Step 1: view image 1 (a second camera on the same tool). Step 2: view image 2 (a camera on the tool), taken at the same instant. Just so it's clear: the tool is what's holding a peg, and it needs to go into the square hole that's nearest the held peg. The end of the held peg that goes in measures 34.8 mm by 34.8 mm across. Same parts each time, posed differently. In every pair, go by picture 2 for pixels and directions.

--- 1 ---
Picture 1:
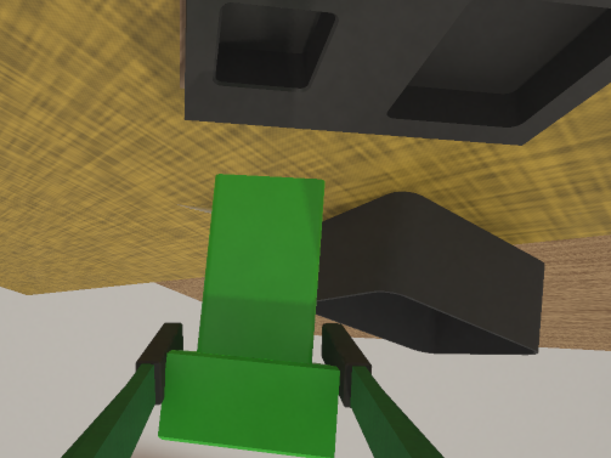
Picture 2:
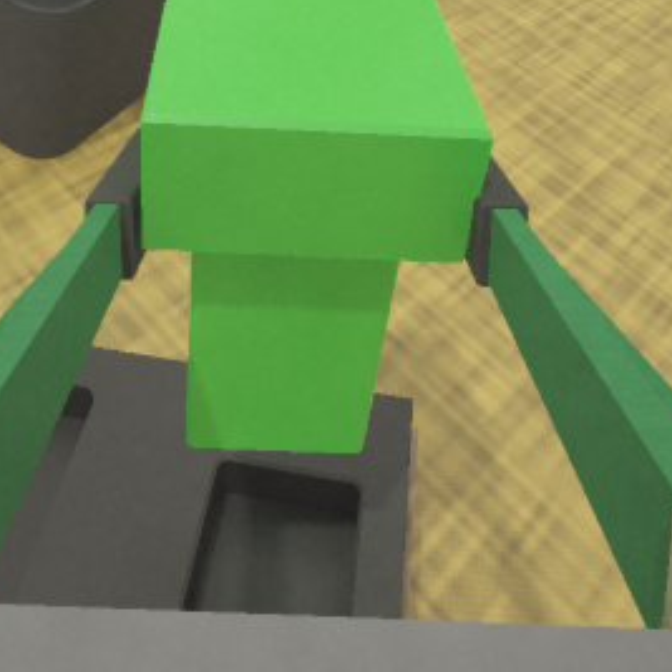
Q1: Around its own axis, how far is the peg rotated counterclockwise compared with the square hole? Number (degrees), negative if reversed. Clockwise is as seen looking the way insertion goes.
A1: 12
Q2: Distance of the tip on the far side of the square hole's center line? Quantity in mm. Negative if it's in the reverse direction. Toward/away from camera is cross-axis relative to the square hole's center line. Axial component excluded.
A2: 11
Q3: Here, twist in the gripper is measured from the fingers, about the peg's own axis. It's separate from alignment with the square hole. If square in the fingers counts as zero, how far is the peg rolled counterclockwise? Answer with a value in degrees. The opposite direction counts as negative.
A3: 3
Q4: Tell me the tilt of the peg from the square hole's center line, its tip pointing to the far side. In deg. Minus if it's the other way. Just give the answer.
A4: -4
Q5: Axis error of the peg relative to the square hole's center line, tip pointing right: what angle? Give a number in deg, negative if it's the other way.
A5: -5
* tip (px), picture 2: [273, 376]

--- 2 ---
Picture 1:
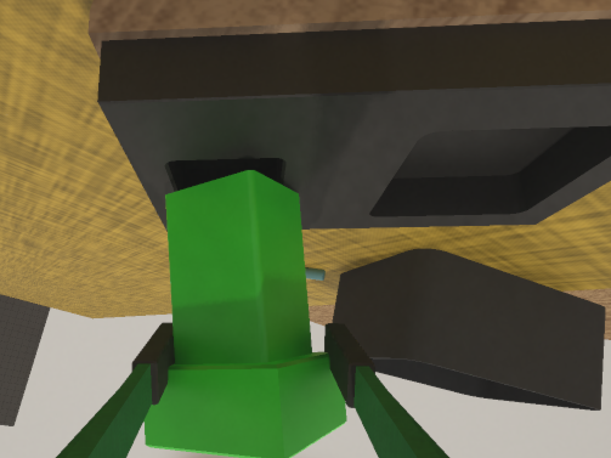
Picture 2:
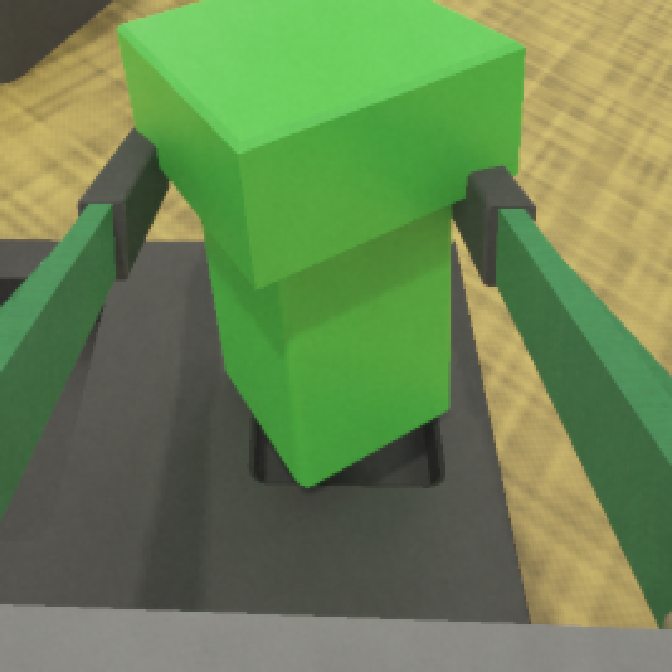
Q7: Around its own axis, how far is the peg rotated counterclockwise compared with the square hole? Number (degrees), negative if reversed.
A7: 31
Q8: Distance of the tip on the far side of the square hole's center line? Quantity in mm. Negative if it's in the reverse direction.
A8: 0
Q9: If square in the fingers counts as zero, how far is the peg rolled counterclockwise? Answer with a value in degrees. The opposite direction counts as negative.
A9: 30
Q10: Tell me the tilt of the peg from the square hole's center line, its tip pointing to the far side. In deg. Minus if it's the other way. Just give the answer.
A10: -7
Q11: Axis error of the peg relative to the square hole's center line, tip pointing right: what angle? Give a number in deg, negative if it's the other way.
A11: 4
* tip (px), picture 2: [333, 385]

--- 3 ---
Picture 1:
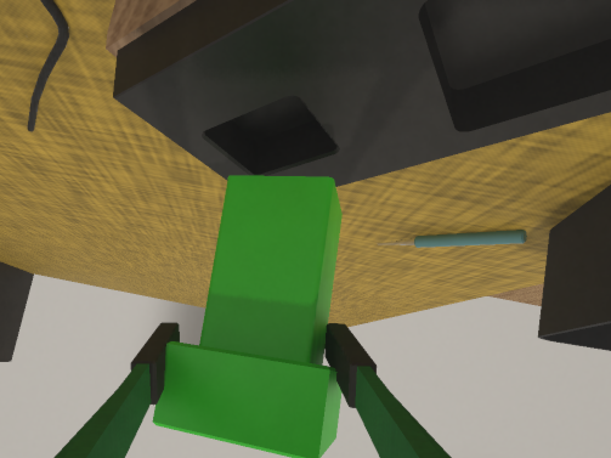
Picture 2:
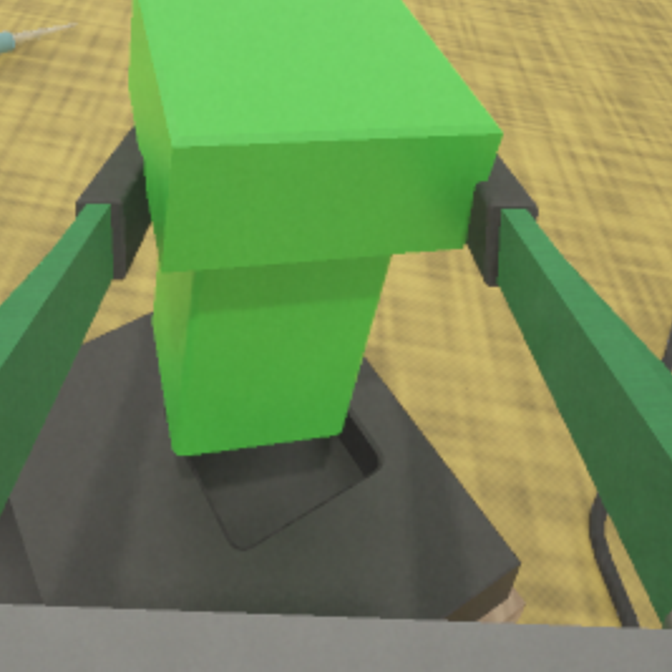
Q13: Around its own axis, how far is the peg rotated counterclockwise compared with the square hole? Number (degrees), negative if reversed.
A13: -17
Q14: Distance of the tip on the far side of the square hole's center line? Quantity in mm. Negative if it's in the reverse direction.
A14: 3
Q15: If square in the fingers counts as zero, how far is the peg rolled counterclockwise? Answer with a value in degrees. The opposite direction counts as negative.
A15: 16
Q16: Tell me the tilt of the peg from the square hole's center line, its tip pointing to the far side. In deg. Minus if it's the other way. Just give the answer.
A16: -5
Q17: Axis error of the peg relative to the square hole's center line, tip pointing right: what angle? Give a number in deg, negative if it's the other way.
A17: -9
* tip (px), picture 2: [242, 371]

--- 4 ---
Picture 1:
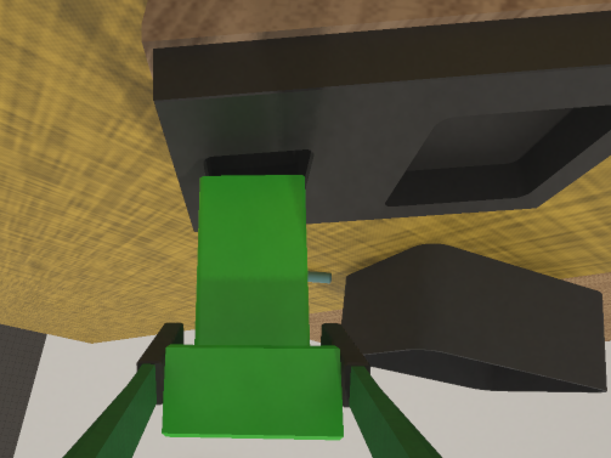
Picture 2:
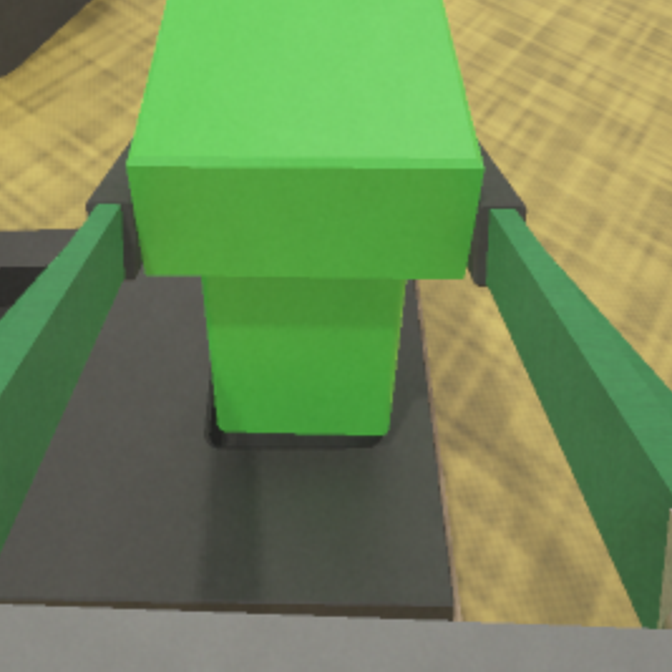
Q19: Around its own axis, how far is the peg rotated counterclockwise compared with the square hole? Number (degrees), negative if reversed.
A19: 0
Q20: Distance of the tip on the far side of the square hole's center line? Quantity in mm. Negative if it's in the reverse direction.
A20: -4
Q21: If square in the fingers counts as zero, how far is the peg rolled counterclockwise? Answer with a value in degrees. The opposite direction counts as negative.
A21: 0
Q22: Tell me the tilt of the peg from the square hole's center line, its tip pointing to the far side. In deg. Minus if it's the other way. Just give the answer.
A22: 0
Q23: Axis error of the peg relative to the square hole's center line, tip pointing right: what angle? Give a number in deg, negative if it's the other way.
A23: -4
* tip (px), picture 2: [303, 357]

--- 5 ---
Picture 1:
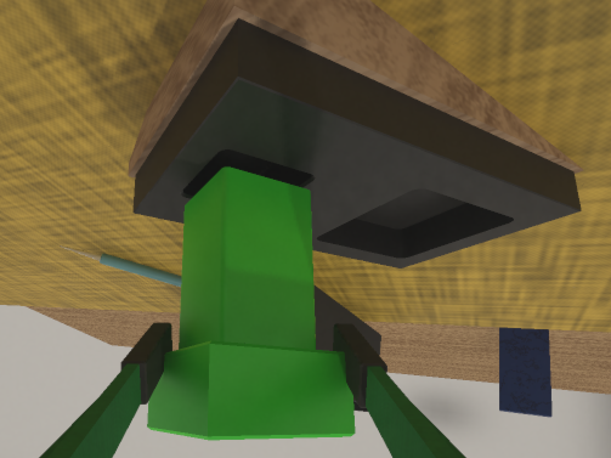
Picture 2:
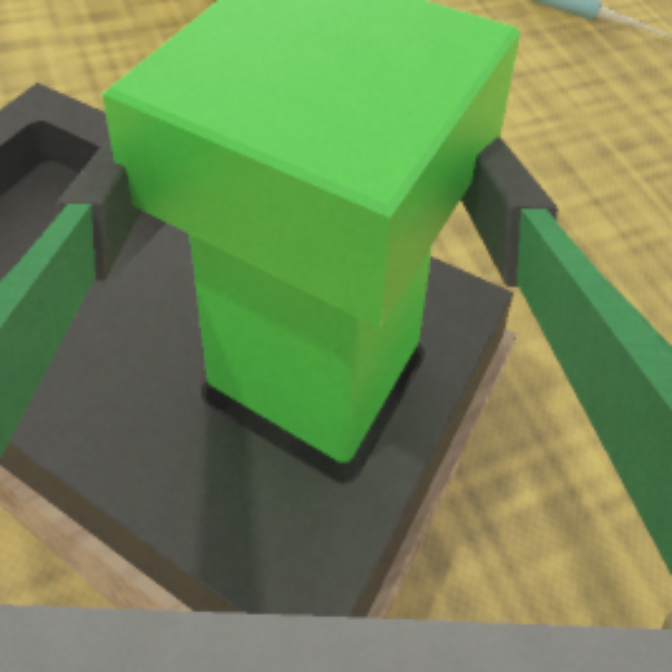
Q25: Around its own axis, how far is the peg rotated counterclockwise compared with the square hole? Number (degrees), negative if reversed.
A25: 0
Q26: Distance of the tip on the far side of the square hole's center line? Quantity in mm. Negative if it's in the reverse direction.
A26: 0
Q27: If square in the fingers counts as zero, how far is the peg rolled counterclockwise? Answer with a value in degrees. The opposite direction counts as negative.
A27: -31
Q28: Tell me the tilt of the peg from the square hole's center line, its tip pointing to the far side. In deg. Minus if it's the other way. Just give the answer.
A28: 0
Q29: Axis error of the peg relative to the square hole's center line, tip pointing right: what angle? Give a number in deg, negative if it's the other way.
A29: 0
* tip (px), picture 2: [314, 357]
